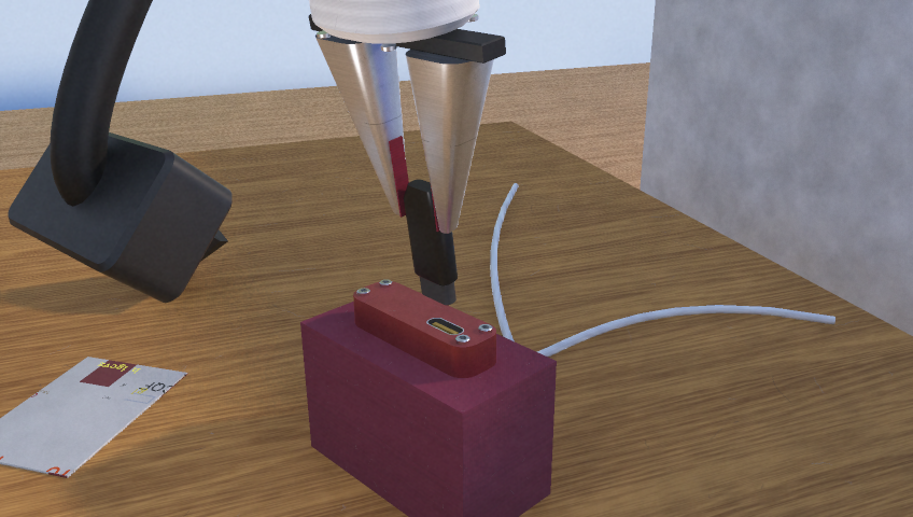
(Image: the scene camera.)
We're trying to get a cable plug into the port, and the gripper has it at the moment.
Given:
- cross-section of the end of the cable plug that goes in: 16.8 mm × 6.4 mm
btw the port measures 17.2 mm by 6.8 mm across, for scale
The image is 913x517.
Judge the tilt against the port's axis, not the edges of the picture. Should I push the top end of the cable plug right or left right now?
Right

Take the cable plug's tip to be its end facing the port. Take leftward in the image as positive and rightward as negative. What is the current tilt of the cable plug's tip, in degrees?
-6°

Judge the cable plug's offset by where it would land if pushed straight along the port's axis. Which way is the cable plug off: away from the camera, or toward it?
away

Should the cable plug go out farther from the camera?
No

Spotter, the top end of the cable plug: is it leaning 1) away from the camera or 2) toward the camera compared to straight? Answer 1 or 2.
2

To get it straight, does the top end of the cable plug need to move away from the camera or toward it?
Away
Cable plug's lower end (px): (438, 296)
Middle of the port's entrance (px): (445, 326)
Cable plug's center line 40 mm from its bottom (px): (427, 209)
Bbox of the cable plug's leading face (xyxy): [419, 286, 458, 307]
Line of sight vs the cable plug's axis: 58 deg
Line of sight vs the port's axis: 62 deg
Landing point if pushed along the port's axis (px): (439, 323)
